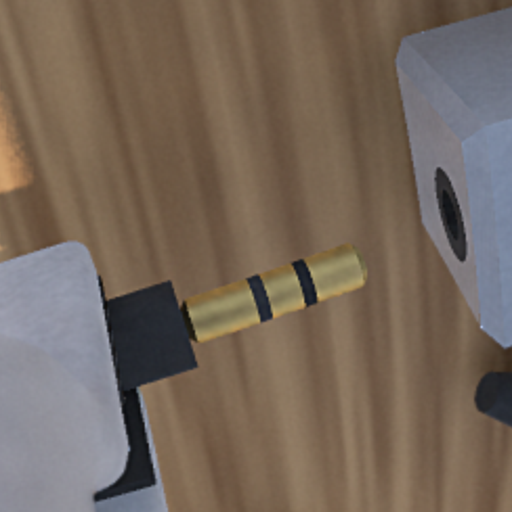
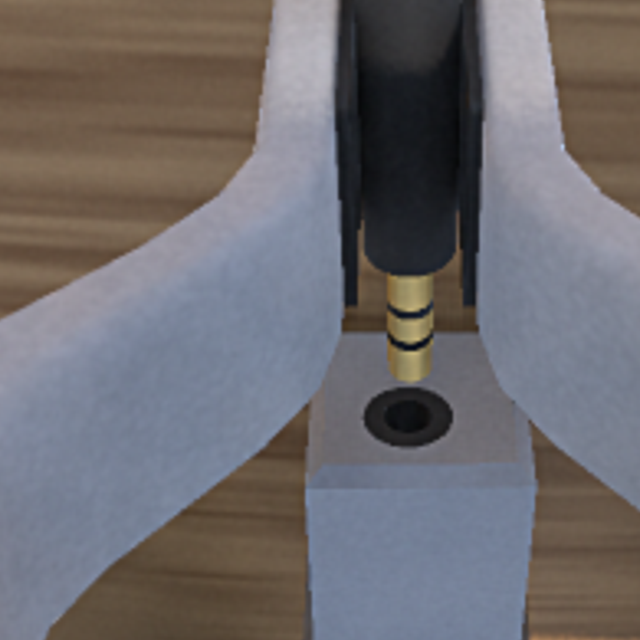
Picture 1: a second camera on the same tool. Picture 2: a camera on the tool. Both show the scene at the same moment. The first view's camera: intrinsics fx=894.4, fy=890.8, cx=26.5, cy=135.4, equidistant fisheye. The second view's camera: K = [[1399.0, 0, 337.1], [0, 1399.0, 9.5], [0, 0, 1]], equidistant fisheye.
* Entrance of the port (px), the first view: (450, 214)
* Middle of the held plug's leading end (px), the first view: (361, 262)
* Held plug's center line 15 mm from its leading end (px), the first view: (171, 327)
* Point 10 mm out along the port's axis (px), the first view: (330, 248)
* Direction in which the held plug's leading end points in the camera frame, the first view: [0.94, -0.32, -0.10]
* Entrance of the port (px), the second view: (408, 416)
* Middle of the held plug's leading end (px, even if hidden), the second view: (410, 369)
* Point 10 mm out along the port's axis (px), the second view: (408, 327)
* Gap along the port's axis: 8.2 mm
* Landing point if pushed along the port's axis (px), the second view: (409, 442)
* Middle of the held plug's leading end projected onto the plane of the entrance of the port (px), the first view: (463, 233)
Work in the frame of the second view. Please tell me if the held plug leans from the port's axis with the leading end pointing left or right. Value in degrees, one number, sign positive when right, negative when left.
0
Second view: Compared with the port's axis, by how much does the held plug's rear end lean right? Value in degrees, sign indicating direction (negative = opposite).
0
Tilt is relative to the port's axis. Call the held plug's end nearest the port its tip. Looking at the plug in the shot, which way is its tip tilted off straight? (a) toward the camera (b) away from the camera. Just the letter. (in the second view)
b
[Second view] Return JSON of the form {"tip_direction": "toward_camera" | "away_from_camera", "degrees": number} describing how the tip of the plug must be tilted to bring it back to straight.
{"tip_direction": "toward_camera", "degrees": 8}
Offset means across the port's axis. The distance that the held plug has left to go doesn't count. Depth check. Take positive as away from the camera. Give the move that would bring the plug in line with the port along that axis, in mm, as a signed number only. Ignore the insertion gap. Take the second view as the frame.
+3.1
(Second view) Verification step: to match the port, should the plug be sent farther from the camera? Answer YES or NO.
YES
